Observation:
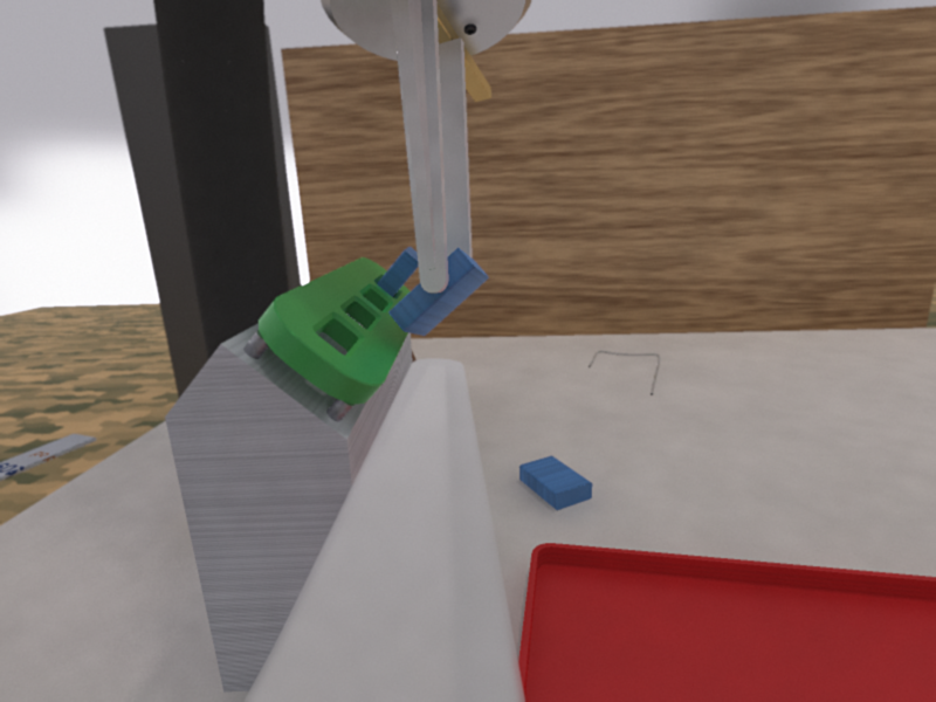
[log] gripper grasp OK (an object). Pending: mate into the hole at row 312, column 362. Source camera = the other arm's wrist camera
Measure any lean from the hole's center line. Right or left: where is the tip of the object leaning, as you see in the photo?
left
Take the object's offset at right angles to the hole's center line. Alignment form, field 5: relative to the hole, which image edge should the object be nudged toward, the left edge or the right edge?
Left edge
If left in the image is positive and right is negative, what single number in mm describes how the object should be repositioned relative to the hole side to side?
+15.8 mm
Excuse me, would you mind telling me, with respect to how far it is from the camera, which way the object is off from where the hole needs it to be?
Too far from the camera
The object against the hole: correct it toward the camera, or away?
toward the camera
